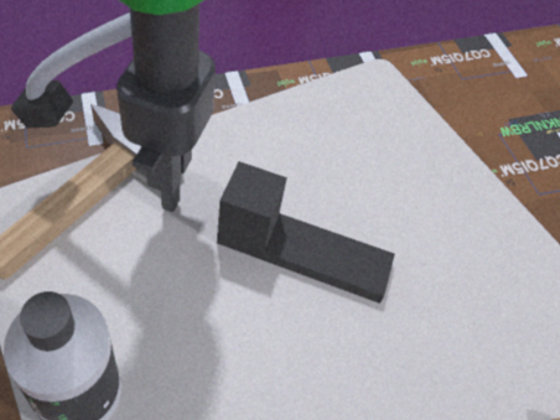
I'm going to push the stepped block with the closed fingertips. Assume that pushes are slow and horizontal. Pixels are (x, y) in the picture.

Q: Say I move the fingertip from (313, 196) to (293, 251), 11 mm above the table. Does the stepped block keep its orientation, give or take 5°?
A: No.
